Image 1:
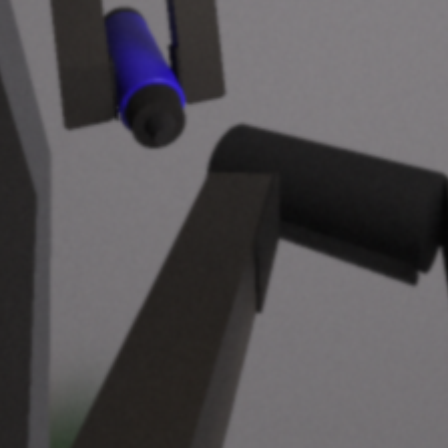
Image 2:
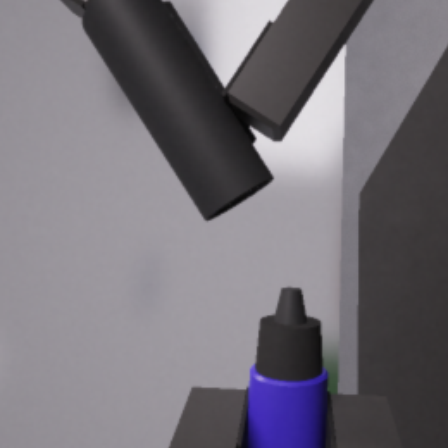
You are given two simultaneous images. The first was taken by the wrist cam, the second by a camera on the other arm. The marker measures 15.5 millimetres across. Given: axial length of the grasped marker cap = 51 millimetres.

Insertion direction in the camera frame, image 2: [-0.03, 1.00, 0.01]
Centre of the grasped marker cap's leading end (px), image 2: (240, 200)
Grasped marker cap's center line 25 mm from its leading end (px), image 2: (181, 107)
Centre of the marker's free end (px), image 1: (164, 136)
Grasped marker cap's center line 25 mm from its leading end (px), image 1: (322, 189)

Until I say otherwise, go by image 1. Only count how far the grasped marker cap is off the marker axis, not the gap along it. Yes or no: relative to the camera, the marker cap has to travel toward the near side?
Yes
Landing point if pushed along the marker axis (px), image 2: (237, 286)
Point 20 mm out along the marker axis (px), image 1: (179, 177)
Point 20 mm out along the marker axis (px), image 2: (294, 200)
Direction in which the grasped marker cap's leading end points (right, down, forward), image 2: [0.53, 0.84, 0.02]
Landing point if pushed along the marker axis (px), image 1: (211, 126)
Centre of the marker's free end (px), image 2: (291, 288)
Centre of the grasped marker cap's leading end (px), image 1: (232, 162)

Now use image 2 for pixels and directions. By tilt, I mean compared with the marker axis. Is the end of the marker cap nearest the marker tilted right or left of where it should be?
right

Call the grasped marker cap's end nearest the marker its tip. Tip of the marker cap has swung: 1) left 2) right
2
